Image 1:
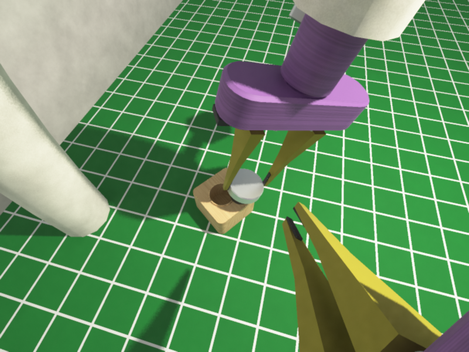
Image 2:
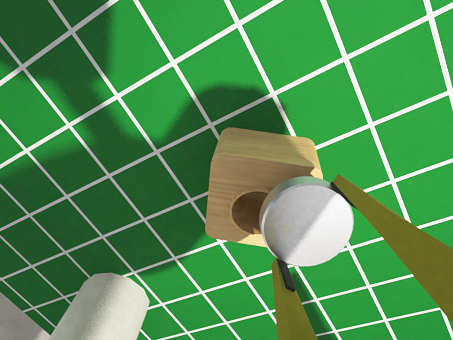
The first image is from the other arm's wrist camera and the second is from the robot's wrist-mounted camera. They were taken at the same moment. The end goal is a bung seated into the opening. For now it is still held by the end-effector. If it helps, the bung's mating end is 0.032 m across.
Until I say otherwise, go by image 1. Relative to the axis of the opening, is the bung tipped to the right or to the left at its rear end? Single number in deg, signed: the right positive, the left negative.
15
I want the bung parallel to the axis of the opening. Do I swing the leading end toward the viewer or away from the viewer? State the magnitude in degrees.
away, 3 deg
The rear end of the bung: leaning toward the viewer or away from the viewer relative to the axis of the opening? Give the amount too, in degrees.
away, 3 deg
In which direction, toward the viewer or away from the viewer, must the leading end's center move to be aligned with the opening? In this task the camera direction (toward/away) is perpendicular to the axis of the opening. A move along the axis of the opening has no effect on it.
away
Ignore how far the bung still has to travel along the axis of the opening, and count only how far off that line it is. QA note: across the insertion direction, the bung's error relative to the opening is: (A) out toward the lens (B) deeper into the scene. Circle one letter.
A
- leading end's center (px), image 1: [239, 196]
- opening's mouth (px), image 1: [221, 193]
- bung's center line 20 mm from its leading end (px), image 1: [243, 188]
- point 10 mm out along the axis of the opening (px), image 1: [221, 190]
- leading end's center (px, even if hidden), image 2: [294, 202]
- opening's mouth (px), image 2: [257, 213]
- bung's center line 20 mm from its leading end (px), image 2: [302, 217]
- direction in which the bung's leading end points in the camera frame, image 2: [-0.02, -0.29, 0.96]
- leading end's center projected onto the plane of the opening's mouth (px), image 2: [293, 198]
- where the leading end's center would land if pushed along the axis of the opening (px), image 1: [239, 197]
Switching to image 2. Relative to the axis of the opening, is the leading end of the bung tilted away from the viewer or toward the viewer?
away
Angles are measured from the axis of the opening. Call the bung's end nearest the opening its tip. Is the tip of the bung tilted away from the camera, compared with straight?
Yes
